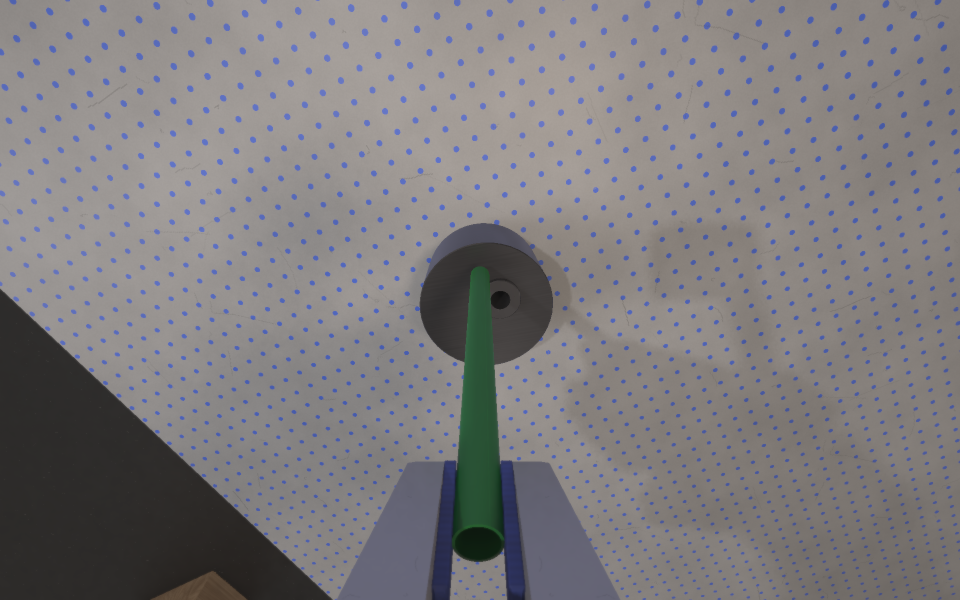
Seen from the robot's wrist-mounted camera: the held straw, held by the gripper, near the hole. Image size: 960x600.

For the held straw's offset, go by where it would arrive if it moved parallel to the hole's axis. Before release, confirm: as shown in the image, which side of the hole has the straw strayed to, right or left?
Left

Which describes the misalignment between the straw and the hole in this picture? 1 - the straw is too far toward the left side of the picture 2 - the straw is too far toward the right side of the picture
1

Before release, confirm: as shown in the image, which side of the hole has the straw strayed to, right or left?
Left

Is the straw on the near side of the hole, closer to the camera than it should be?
Yes
